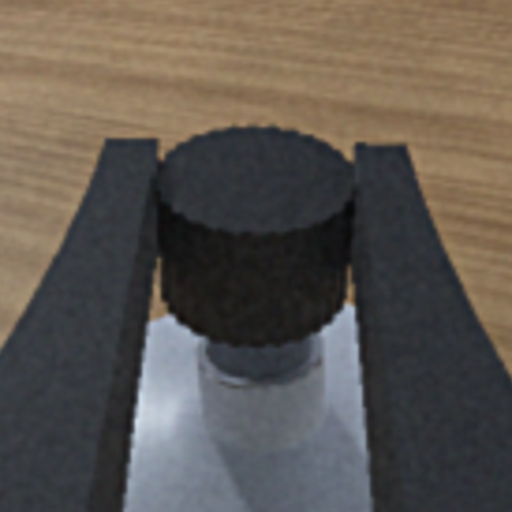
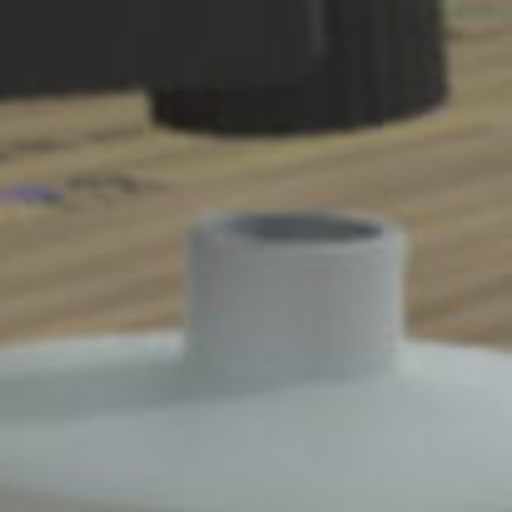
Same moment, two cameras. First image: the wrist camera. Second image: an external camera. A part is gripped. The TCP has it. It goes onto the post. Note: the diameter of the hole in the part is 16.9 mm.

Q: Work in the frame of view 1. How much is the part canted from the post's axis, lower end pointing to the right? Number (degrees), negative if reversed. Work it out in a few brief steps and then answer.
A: Lower end at [253, 285]
10 mm back along its center line: [255, 214]
If it were straight, that would be at [249, 210]
The difference has a component of 5.8 px to the right
At about 9.01 px/mm, that's 5.8 / 9.01 = 0.6 mm
Its upper end leans asin(0.6 / 10) = 3° that way, so its lower end points to the left
Answer: -3
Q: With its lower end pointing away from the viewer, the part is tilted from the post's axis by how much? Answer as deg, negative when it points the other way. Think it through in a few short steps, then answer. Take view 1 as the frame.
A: Lower end at [253, 285]
10 mm back along its center line: [255, 214]
If it were straight, that would be at [249, 210]
The difference has a component of 4.1 px toward the viewer
At about 4.39 px/mm, that's 4.1 / 4.39 = 0.9 mm
Its upper end leans asin(0.9 / 10) = 5° that way, so its lower end points away from the viewer
Answer: 5
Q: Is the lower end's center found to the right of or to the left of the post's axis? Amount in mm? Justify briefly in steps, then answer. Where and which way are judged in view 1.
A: Lower end at [253, 285], post at [259, 346]
Gap along the axis ≈ 9.0 mm
Pushed straight on, it lands at [257, 347]
Its miss has a component of 2.0 px to the left
Scale that way ≈ 8.27 px/mm
Offset = 2.0 / 8.27 = 0.2 mm
Answer: 0.2 mm left
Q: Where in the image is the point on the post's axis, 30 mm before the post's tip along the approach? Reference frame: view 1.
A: [245, 120]
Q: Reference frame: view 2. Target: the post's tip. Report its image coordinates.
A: [295, 228]
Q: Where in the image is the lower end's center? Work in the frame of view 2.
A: [298, 106]
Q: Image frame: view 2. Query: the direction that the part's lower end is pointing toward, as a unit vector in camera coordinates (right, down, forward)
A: [0.09, 0.98, 0.18]
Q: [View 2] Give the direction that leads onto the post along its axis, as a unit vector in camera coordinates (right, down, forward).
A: [-0.02, 0.99, 0.13]
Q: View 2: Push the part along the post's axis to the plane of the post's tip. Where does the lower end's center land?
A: [295, 227]
